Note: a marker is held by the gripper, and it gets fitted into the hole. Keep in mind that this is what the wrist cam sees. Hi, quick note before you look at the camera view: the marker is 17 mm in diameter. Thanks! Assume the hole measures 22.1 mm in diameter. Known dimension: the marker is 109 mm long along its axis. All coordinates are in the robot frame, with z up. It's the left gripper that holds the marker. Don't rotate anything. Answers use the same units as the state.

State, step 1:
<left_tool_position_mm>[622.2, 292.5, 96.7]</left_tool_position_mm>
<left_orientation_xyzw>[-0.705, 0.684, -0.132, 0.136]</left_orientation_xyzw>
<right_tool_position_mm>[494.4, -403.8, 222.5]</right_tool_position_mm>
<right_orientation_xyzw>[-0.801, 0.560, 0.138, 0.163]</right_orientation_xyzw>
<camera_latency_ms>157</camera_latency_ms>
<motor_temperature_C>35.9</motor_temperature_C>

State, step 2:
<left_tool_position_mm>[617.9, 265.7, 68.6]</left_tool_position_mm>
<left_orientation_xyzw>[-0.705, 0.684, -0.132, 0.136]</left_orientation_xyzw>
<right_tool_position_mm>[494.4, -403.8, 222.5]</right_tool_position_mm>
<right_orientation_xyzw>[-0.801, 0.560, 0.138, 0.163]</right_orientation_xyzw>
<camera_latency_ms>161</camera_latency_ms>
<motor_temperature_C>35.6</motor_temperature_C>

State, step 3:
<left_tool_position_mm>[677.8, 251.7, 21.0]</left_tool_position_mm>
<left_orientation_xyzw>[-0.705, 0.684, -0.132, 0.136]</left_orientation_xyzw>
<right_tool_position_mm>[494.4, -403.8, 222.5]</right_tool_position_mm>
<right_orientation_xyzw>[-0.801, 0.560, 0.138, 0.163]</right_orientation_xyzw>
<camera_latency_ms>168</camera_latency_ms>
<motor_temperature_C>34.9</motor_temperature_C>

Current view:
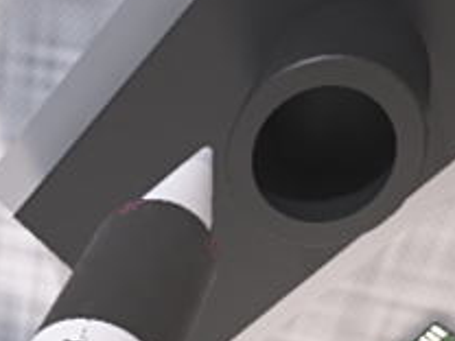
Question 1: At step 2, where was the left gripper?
[617.9, 265.7, 68.6]
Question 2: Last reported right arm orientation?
[-0.801, 0.560, 0.138, 0.163]
